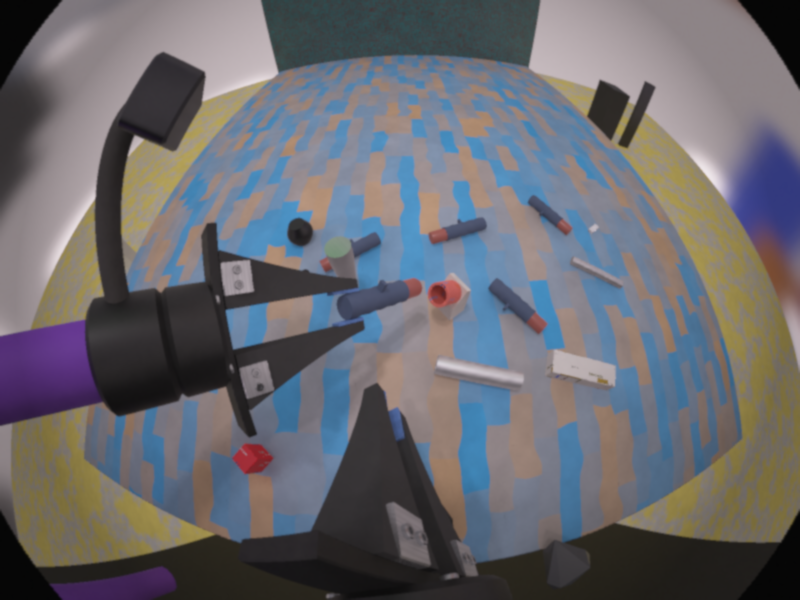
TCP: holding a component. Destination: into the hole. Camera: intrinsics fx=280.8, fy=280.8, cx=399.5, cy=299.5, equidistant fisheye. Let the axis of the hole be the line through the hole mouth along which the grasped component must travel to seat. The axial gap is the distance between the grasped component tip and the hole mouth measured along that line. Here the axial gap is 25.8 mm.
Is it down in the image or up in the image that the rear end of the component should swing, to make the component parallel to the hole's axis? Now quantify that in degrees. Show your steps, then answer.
Tip at (415, 287)
50 mm back along its center line: (376, 298)
If it were straight, that would be at (376, 294)
The difference has a component of 4.2 px down in the image
At about 1.26 px/mm, that's 4.2 / 1.26 = 3.3 mm
Its rear end leans asin(3.3 / 50) = 4° that way, so its tip points up in the image
So: up, 4°
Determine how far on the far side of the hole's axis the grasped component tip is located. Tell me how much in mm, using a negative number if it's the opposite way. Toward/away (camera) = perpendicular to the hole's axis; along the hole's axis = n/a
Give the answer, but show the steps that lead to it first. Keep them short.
Tip at (415, 287), hole at (438, 295)
Gap along the axis ≈ 25.8 mm
Pushed straight in, it lands at (431, 284)
Its miss has a component of 4.6 px away from the camera
Scale that way ≈ 0.83 px/mm
Offset = 4.6 / 0.83 = 5.5 mm
So: +5.5
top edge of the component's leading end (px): (412, 278)
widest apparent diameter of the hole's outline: 19 px
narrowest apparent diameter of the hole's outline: 16 px
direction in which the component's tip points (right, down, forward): [0.64, -0.21, 0.73]
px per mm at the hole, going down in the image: 1.0
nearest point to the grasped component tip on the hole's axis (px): (422, 298)
